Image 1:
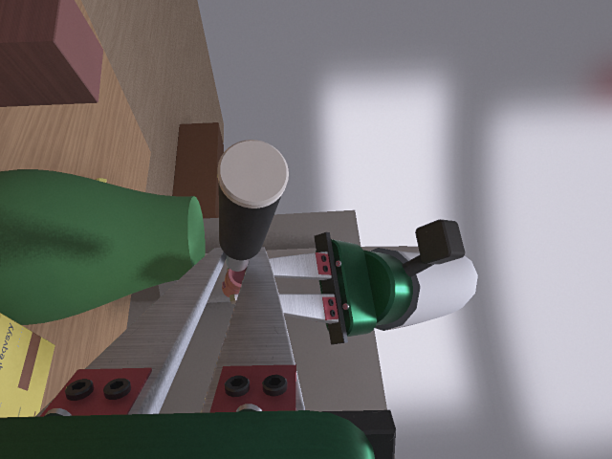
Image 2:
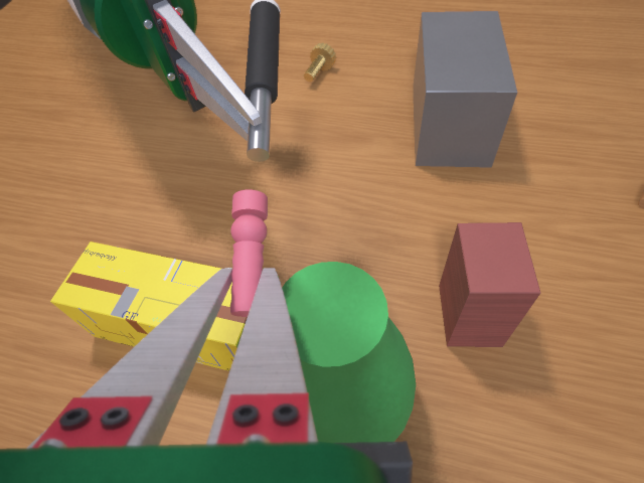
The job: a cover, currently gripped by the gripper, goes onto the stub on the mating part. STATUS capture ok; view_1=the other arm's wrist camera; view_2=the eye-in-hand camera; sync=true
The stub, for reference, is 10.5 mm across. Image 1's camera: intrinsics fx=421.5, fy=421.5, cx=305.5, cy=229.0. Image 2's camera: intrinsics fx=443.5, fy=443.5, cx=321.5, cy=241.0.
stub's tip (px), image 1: (237, 260)
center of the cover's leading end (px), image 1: (242, 273)
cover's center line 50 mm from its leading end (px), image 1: (231, 288)
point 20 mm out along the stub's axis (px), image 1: (236, 268)
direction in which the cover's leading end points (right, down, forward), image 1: [0.27, -0.28, -0.92]
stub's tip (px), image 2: (257, 155)
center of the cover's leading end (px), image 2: (250, 197)
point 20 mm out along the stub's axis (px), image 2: (256, 191)
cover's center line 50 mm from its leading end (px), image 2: (246, 311)
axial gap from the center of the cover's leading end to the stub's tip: 25 mm
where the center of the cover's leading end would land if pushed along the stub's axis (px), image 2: (253, 150)
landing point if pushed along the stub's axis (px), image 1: (245, 263)
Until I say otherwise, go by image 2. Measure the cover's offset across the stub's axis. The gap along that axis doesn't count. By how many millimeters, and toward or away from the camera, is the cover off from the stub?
3 mm toward the camera.
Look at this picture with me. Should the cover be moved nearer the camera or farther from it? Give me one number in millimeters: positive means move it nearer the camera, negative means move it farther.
-3 mm
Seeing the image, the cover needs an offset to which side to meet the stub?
The right
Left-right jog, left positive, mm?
-2 mm
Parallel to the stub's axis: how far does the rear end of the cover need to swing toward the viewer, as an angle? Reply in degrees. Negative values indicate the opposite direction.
+5
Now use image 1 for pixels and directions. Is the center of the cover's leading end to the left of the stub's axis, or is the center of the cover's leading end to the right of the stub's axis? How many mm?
right, 4 mm
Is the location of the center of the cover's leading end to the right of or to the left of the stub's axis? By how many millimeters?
right, 4 mm
